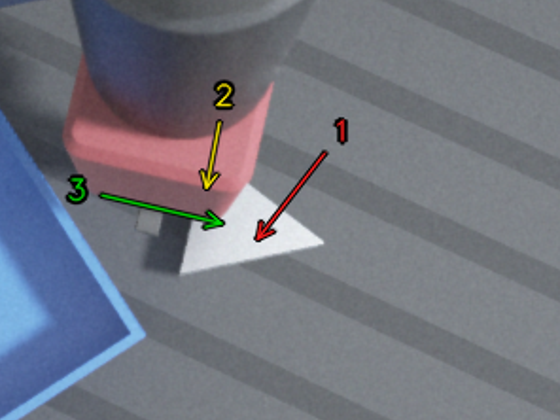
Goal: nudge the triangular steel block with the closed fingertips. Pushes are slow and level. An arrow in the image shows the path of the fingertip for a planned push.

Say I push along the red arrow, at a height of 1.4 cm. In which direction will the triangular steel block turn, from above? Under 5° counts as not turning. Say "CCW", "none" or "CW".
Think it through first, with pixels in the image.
The push goes from [324, 153] to [258, 238].
In the image, it goes mostly down.
The center of mass is at [234, 226].
The push's line passes right of the center of mass.
Pushing down, right of the center of mass, turns it clockwise.
Answer: CW
